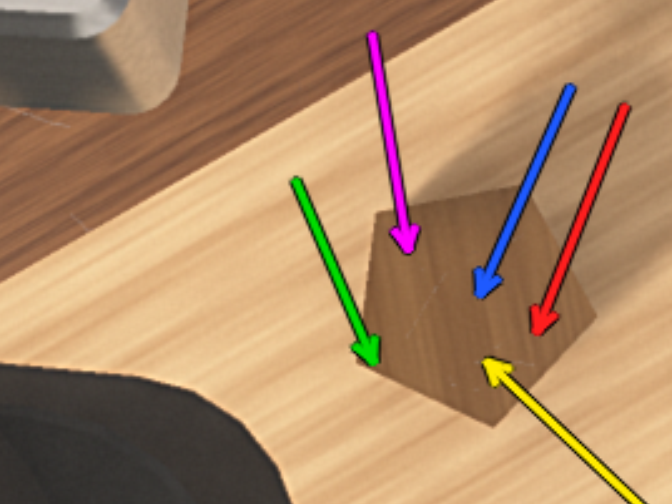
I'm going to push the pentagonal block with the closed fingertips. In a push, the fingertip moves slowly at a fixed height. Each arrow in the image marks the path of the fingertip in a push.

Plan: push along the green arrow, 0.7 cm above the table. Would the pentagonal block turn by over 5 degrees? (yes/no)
yes
